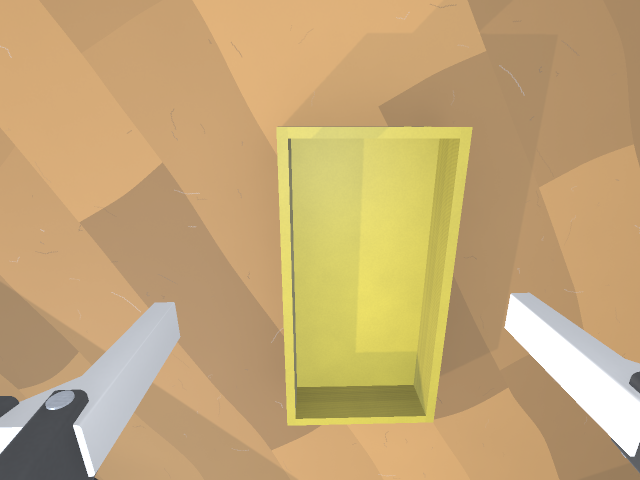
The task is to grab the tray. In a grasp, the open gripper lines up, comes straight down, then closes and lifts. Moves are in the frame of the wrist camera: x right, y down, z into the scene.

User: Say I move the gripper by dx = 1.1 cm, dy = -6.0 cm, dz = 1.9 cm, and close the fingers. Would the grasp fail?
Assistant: No.
